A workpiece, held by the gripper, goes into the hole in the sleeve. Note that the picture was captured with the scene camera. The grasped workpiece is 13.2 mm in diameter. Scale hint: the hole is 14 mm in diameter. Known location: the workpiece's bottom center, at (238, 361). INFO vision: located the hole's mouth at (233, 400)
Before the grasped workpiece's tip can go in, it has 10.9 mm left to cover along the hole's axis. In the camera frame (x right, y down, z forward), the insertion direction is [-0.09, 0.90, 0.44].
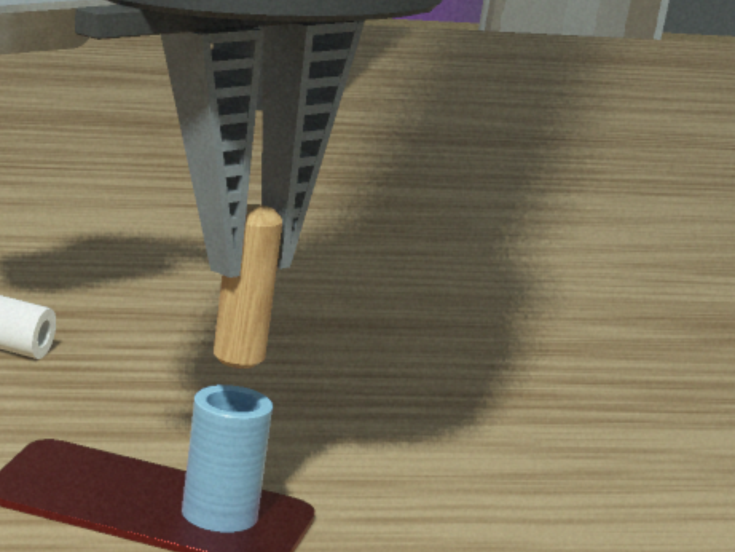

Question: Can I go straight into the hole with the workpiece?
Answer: Yes. It's lined up and straight, so push it straight in.

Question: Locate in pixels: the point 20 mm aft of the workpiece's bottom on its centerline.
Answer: (247, 287)

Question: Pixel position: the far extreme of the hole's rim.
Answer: (235, 389)

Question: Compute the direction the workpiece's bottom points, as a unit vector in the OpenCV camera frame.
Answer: [-0.09, 0.90, 0.43]

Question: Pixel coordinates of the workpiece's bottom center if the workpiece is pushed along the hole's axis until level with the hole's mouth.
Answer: (233, 400)

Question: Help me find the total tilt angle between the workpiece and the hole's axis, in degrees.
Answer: 0
